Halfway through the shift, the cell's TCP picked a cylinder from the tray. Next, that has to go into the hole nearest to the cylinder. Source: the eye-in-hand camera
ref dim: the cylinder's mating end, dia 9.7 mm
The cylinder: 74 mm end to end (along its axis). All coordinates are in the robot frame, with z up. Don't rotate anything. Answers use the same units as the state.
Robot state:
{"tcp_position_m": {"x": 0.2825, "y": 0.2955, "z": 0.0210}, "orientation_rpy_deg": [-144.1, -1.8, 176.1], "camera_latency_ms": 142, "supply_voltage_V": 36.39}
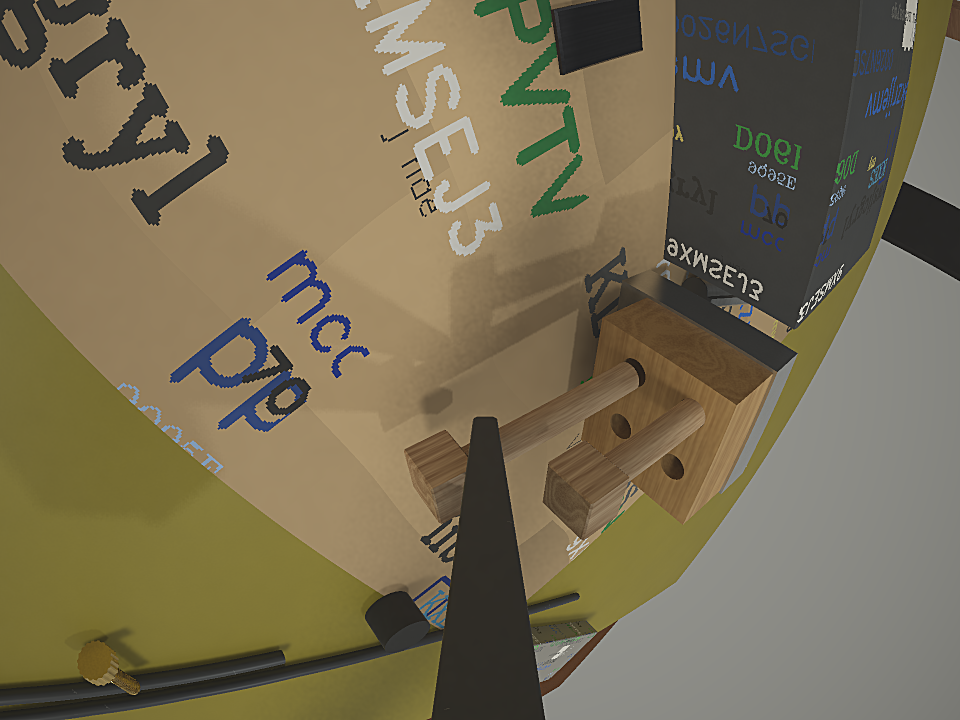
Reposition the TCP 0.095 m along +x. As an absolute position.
{"x": 0.3775, "y": 0.2955, "z": 0.0210}
